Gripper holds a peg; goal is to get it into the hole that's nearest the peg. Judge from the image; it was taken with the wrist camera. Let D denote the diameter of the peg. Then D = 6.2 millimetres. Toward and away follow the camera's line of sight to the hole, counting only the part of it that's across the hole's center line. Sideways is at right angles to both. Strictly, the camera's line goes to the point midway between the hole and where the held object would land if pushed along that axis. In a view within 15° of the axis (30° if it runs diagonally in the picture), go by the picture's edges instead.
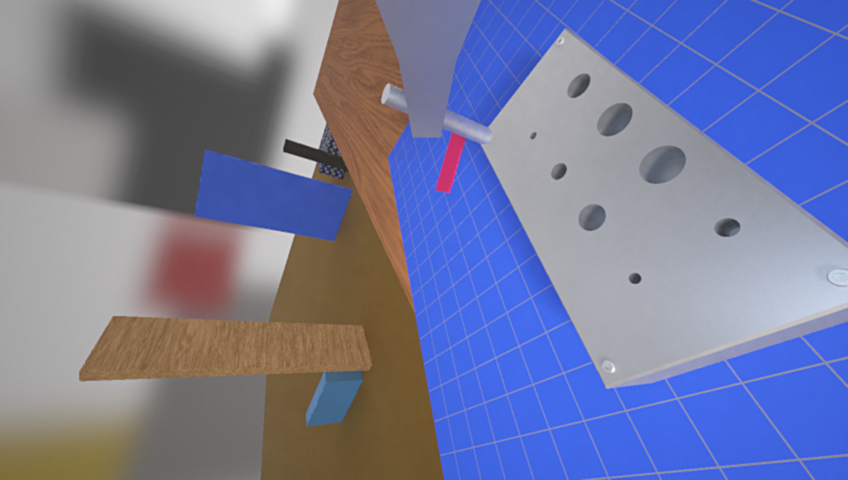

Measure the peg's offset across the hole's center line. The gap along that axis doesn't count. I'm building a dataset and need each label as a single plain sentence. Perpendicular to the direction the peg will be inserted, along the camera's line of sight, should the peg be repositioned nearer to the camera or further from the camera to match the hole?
It should be repositioned nearer to the camera.

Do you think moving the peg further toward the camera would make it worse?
No

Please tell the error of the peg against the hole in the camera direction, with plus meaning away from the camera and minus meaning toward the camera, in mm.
+1 mm

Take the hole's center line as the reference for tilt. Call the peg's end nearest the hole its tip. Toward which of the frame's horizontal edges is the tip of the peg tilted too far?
Toward the top edge

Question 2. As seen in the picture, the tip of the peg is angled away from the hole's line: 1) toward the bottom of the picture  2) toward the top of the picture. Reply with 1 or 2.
2

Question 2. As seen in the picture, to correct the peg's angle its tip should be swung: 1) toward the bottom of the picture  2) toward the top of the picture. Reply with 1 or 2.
1
